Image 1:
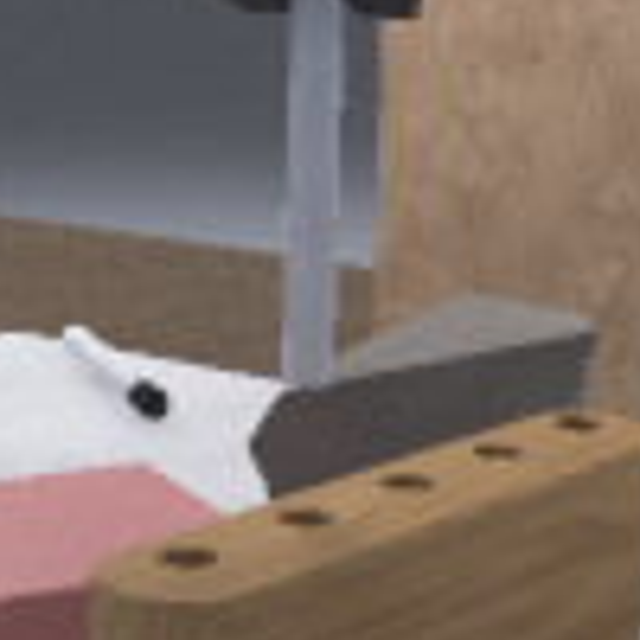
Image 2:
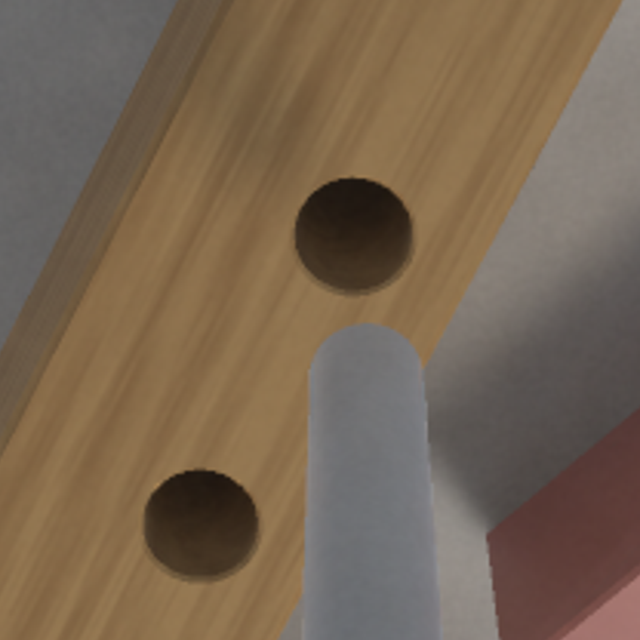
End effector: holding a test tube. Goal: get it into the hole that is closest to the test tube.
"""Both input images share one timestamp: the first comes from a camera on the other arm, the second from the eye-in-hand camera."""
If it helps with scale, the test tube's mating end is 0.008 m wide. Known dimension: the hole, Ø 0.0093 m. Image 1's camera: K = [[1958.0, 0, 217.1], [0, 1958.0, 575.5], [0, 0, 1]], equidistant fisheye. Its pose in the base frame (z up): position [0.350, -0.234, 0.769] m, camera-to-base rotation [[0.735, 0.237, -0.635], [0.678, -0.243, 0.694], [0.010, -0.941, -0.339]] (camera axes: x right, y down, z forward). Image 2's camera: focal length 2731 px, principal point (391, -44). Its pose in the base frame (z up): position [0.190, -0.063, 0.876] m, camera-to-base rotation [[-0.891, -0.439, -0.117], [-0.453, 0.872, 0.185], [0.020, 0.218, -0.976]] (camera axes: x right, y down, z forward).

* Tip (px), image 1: (307, 381)
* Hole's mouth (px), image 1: (304, 517)
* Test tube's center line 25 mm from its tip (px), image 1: (311, 227)
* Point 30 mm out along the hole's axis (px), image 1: (308, 335)
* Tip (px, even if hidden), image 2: (366, 371)
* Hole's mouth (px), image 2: (353, 235)
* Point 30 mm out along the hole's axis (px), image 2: (356, 376)
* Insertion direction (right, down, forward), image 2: [-0.02, -0.22, 0.98]
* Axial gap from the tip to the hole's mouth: 0.0218 m
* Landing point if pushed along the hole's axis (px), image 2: (363, 270)
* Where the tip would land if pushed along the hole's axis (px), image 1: (304, 511)
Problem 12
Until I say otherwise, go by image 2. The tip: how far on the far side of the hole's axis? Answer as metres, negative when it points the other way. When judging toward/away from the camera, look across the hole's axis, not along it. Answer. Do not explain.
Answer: 0.0029
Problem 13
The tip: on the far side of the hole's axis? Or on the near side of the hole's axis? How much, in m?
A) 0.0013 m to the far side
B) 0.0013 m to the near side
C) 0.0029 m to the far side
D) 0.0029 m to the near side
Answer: C
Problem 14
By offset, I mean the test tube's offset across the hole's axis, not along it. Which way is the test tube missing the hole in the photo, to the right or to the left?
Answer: It's missing it to the right.
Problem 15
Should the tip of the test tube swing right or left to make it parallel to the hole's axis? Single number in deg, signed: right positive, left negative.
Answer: 0
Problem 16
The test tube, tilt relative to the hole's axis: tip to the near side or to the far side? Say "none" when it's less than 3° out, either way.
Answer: none
